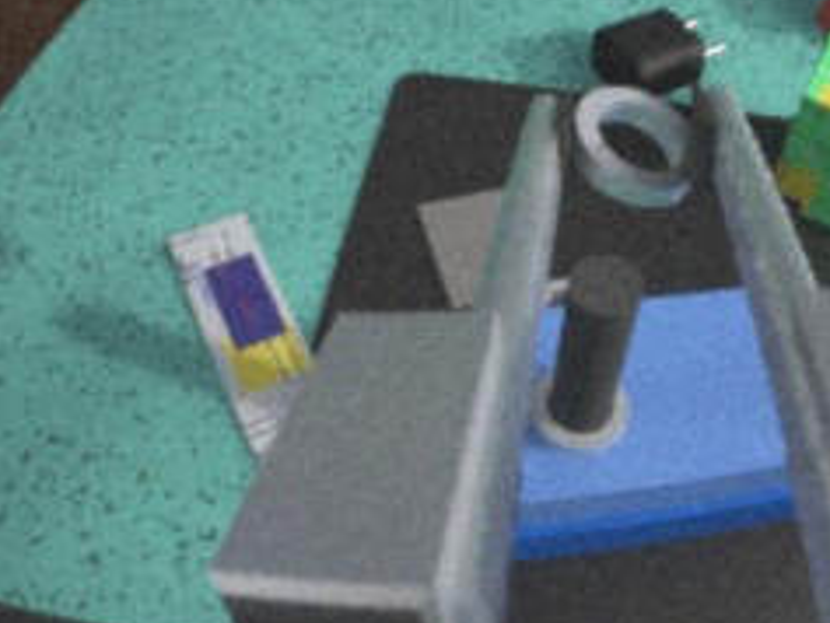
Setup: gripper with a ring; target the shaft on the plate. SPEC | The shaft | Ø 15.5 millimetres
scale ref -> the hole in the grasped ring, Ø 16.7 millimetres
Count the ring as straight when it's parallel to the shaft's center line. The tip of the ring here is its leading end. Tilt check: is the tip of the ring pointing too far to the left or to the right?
left
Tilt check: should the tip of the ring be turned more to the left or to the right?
right
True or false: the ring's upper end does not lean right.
false
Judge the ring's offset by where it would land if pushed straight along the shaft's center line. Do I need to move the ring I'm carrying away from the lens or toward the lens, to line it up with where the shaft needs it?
I need to move it toward the lens.
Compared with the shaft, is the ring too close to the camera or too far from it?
Too far
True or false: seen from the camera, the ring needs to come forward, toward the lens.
True
